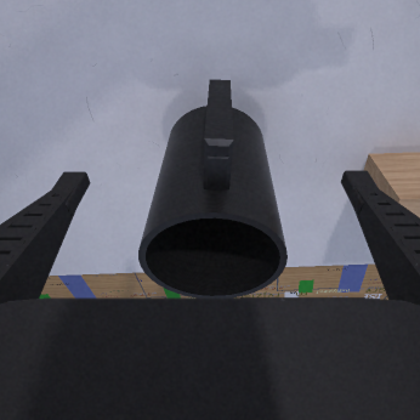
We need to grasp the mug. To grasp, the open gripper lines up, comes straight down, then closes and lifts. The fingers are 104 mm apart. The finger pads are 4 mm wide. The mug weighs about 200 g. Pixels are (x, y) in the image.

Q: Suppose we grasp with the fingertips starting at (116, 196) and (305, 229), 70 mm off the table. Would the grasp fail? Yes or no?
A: No
